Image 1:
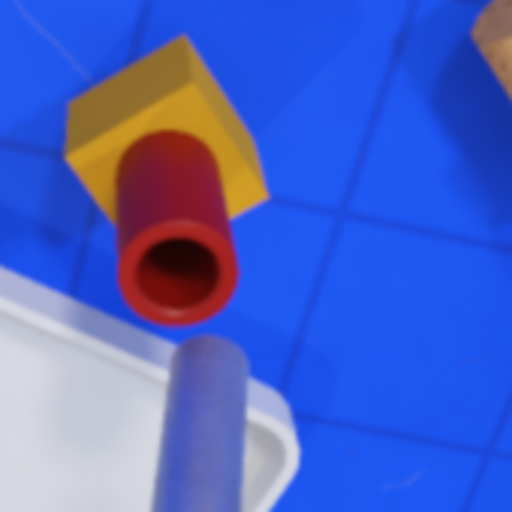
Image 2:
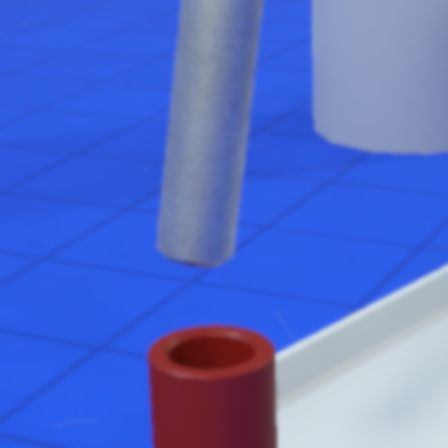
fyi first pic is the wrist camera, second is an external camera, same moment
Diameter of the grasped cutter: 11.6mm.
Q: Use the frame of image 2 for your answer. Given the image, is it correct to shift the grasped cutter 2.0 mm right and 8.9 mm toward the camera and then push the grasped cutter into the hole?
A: No. Swing the grasped cutter's back end 8° left, pivoting on its leading end. Then make that move, and slide it straight in.
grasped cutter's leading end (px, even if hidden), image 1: (209, 362)
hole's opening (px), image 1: (178, 276)
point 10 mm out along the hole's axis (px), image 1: (181, 310)
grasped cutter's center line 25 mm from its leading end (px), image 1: (198, 479)
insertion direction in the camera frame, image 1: [-0.01, -0.39, 0.92]
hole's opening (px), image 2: (211, 349)
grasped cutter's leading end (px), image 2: (194, 257)
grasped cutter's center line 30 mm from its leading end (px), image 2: (215, 60)
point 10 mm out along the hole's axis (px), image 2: (208, 285)
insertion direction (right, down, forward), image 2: [0.04, 0.95, 0.31]
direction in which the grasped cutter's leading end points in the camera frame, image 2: [-0.10, 0.95, 0.28]
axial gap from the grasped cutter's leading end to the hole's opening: 11.2 mm
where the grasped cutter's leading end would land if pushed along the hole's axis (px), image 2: (197, 325)
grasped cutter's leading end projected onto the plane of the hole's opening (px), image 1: (204, 321)
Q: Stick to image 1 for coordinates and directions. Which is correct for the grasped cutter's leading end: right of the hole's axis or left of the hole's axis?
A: right
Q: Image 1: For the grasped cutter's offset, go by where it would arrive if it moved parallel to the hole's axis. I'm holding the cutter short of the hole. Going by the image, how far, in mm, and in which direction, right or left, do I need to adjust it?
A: 3.1 mm, left
